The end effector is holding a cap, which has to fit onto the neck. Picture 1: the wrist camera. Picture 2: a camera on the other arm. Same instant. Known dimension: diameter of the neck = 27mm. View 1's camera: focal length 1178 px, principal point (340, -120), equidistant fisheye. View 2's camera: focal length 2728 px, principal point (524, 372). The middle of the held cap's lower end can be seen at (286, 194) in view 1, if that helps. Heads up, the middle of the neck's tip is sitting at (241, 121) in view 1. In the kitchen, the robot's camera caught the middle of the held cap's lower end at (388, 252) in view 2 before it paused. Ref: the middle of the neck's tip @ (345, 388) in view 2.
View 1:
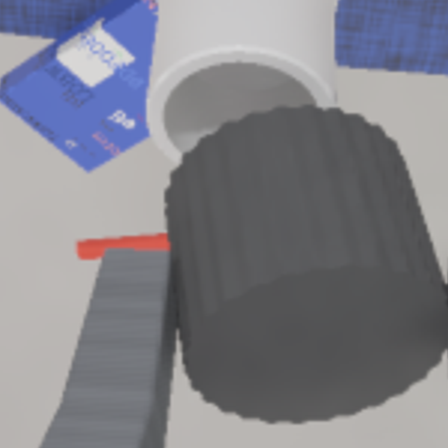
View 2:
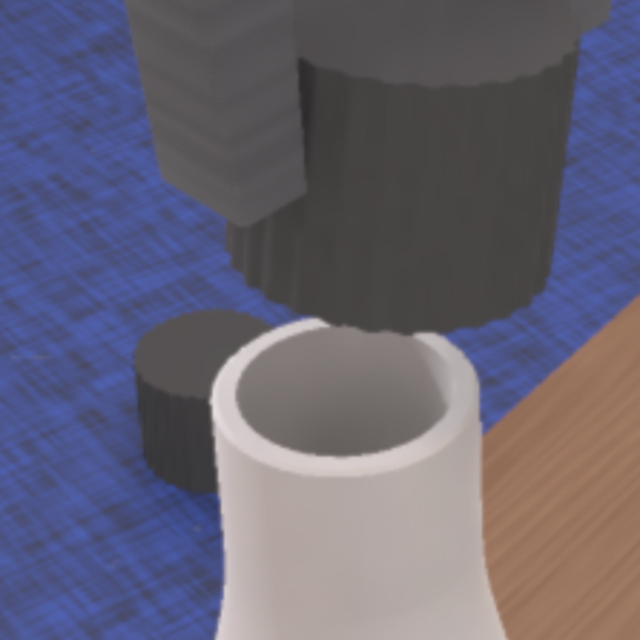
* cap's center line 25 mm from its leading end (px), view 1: (320, 347)
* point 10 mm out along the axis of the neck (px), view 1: (239, 172)
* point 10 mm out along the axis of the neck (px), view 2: (340, 307)
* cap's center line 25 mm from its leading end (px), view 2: (410, 19)
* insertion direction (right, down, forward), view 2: [0.00, 0.80, 0.60]
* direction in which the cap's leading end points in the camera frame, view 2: [-0.11, 0.86, 0.51]
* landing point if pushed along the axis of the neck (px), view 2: (393, 363)
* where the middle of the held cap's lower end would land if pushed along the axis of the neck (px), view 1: (286, 122)

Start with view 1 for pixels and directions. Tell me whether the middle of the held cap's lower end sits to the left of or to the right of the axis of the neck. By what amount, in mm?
right, 6.3 mm

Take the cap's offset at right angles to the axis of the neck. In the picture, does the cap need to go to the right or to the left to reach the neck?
It needs to go to the left.

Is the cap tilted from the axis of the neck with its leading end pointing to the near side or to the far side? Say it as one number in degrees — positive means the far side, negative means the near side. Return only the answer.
0

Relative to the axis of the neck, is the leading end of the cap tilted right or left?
left

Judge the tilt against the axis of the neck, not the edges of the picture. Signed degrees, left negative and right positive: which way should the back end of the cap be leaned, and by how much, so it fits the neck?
-9°

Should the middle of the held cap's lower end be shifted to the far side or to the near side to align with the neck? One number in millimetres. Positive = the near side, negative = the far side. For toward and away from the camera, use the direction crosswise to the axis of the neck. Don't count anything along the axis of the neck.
0.1

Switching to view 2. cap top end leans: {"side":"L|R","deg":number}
{"side":"R","deg":7}
